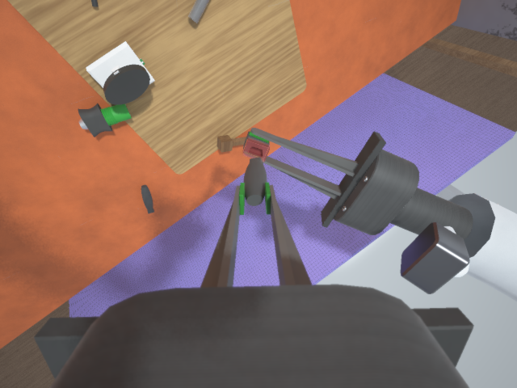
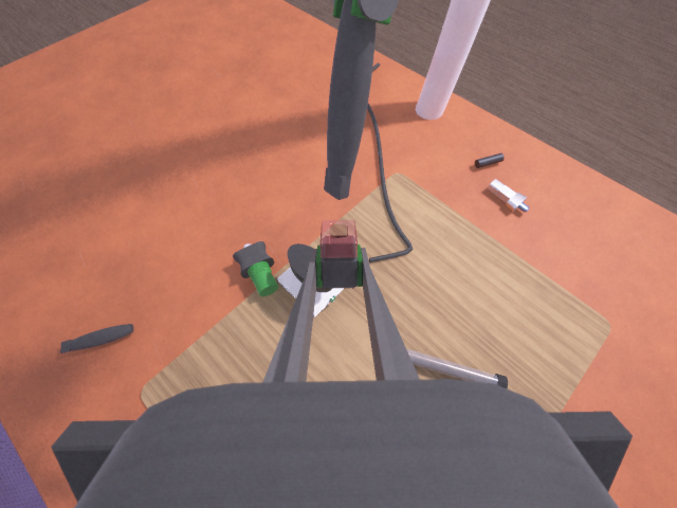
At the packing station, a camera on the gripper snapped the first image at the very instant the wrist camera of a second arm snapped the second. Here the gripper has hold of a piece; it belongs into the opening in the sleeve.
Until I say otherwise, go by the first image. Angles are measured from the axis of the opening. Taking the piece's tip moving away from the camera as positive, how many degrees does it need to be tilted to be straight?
-8°

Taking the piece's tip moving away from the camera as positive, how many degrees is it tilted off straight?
8°

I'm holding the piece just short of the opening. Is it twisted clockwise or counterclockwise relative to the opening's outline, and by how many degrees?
Counterclockwise, 31 degrees.

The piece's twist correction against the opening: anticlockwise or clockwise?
The twist correction is clockwise.

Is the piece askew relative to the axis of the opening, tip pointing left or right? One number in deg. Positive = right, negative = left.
0
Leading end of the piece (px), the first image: (255, 161)
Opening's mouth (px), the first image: (256, 152)
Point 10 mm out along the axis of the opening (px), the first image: (255, 157)
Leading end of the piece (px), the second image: (336, 194)
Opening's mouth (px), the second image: (338, 230)
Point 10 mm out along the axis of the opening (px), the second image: (338, 208)
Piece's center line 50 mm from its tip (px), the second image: (354, 48)
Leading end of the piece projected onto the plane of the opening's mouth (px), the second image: (337, 230)
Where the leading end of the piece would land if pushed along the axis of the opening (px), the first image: (255, 152)
